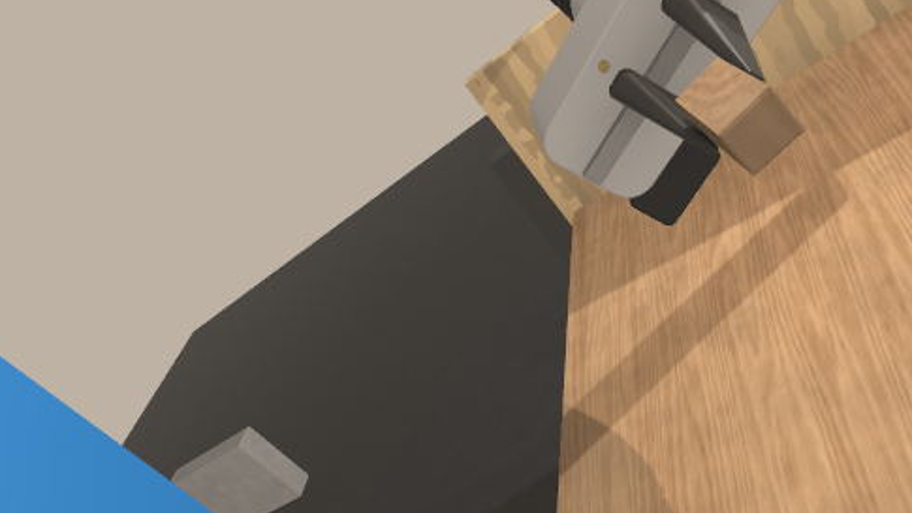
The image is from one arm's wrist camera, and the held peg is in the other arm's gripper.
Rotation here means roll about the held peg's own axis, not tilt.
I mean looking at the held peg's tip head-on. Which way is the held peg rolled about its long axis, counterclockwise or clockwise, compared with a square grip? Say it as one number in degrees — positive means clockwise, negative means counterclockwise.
+15
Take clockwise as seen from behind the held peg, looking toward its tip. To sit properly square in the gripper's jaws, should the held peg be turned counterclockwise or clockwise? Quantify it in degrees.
Clockwise, 15°
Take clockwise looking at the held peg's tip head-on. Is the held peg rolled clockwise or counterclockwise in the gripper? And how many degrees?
Clockwise, 15°
